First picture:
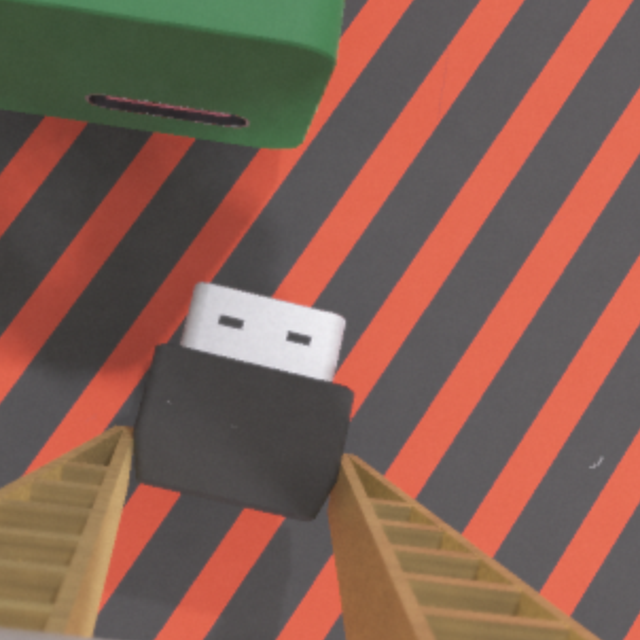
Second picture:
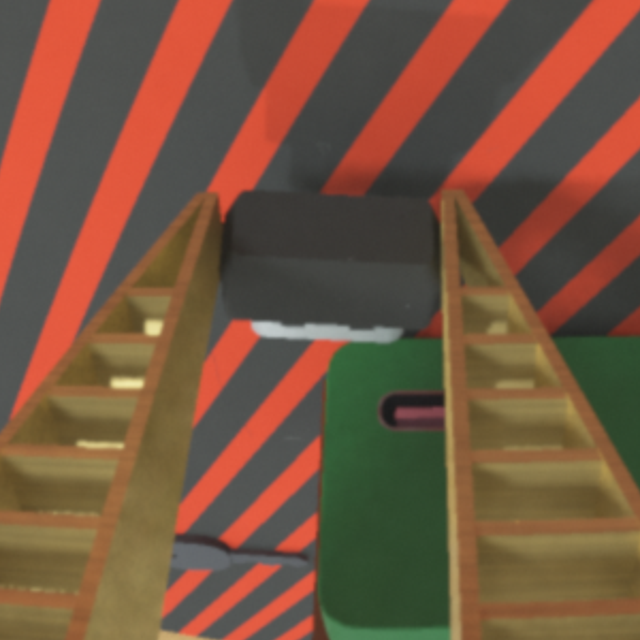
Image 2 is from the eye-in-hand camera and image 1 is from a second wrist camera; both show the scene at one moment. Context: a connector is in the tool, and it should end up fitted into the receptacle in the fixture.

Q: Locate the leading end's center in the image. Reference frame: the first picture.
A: (270, 303)
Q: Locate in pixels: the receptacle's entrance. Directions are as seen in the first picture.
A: (167, 111)
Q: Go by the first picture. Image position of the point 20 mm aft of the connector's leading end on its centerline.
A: (240, 429)
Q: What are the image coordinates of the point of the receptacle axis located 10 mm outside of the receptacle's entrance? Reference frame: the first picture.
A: (158, 173)
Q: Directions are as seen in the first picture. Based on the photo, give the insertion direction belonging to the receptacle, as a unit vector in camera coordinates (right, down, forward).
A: [0.12, -0.98, 0.15]
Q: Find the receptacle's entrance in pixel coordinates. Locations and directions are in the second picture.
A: (449, 410)
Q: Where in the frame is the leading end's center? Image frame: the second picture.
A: (327, 321)
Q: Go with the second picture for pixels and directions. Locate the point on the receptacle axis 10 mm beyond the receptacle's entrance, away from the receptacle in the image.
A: (451, 382)
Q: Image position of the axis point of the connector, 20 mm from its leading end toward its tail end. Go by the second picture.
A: (330, 263)
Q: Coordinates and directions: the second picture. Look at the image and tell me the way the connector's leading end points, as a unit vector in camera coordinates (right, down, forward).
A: [-0.09, 0.48, 0.87]
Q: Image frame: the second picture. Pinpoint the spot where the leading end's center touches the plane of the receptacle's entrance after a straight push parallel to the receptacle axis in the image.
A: (338, 405)
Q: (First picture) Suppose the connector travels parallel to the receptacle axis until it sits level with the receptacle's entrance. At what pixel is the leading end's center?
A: (293, 132)
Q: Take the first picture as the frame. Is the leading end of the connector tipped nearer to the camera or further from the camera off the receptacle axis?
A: Further
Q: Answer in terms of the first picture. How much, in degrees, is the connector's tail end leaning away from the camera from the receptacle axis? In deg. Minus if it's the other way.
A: -9
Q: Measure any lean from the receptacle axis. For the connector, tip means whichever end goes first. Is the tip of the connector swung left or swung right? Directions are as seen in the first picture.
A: It's swung right.
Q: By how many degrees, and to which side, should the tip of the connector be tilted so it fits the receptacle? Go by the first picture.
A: 6° to the left
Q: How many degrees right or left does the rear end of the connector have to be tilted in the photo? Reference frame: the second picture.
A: 6° left.
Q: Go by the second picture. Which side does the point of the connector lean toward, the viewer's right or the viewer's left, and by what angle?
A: The viewer's left, 6°
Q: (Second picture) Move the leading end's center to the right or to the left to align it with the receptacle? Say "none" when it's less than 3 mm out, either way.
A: Right
